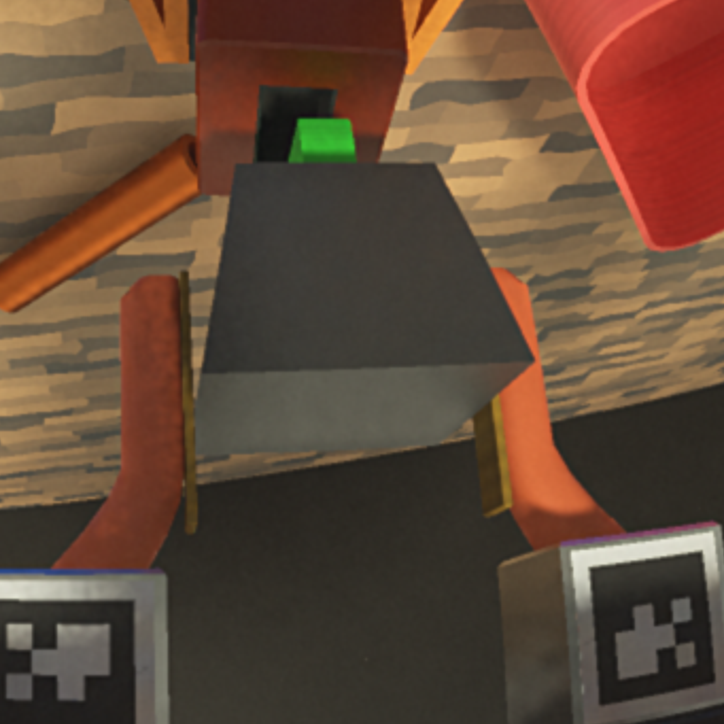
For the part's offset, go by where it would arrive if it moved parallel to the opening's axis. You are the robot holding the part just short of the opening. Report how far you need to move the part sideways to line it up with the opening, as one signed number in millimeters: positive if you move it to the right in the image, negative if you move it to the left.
-2.2 mm
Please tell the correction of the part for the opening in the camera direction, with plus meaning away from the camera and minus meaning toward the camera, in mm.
-0.7 mm
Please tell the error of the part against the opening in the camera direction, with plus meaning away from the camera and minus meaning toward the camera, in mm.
+0.7 mm
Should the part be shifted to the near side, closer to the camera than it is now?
Yes
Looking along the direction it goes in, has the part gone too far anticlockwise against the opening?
No
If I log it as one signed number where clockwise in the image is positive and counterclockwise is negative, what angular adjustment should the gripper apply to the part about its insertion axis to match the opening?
-3°
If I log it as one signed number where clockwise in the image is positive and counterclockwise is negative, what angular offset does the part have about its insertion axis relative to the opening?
3°
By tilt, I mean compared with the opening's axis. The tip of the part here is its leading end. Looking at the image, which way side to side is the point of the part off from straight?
Left
